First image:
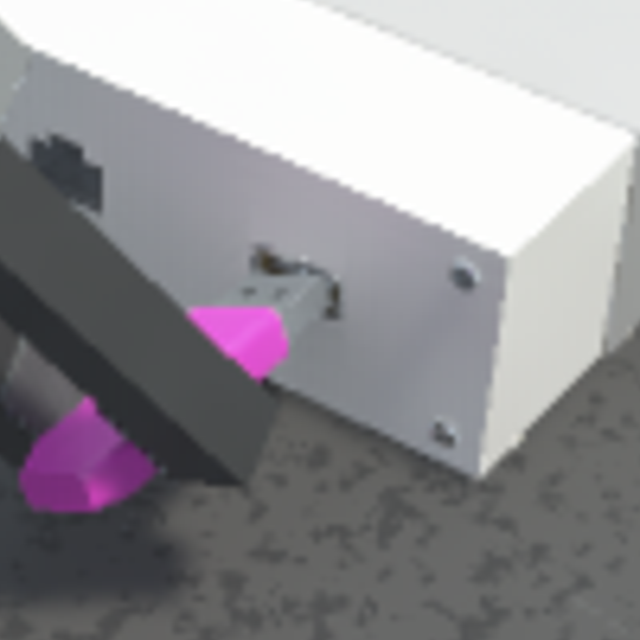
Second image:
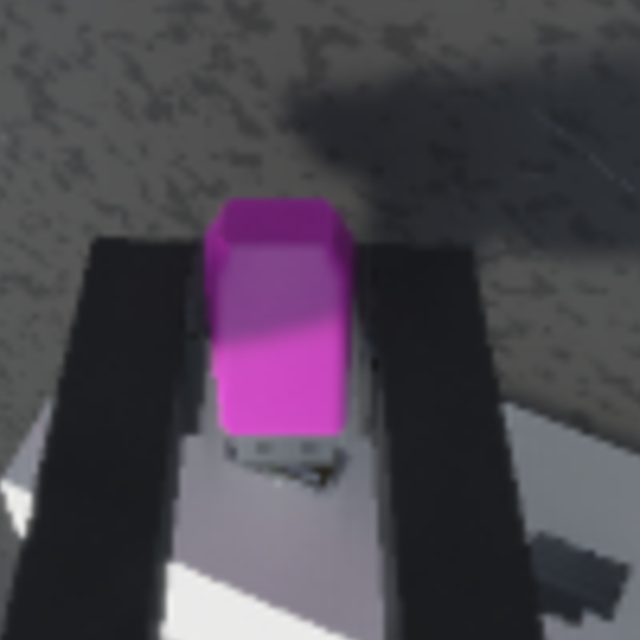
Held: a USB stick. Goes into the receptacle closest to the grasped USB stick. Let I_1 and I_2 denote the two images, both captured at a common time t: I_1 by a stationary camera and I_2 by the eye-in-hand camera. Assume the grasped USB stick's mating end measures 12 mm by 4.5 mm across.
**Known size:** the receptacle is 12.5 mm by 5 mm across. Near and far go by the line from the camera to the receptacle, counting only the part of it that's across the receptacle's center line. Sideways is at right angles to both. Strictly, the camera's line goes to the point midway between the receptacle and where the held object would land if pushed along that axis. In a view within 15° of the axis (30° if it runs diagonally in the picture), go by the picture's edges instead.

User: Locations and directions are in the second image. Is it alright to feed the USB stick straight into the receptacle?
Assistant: Not yet. Turn the USB stick 24° clockwise, as seen from its tail end. Then slide it straight in.
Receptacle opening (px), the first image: (297, 281)
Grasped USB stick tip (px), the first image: (291, 288)
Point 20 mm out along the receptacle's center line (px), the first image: (212, 356)
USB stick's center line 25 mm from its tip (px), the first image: (186, 378)
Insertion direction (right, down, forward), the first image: [0.63, -0.49, 0.60]
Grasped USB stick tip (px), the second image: (286, 448)
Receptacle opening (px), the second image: (285, 455)
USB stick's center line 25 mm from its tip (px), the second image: (282, 358)
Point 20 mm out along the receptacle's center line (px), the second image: (287, 381)
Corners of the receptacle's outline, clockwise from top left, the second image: (248, 418), (340, 458), (323, 491), (230, 451)
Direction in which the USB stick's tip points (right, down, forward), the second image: [0.00, 0.57, 0.82]
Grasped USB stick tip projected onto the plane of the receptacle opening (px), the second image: (285, 454)
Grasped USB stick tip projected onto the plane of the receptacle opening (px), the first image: (297, 282)
